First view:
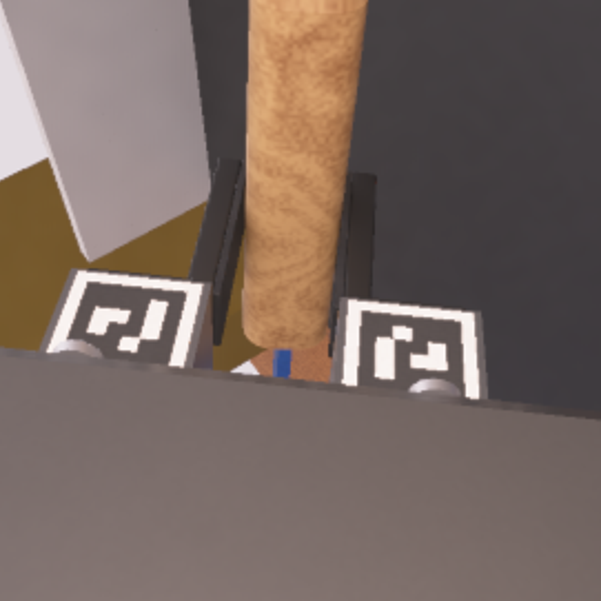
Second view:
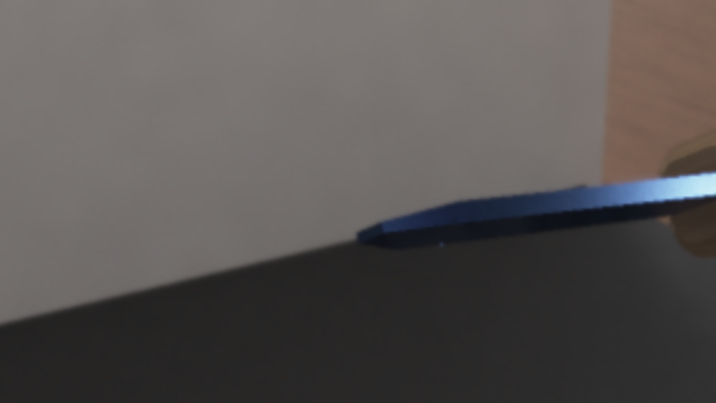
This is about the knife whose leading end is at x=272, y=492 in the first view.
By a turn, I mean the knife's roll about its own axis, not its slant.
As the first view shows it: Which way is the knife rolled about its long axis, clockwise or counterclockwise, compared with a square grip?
Counterclockwise
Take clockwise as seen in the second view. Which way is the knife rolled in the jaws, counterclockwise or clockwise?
Clockwise
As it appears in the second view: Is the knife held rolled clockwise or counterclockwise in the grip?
Clockwise
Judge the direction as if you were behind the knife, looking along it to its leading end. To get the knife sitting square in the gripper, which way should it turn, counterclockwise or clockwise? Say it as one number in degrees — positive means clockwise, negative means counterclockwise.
8
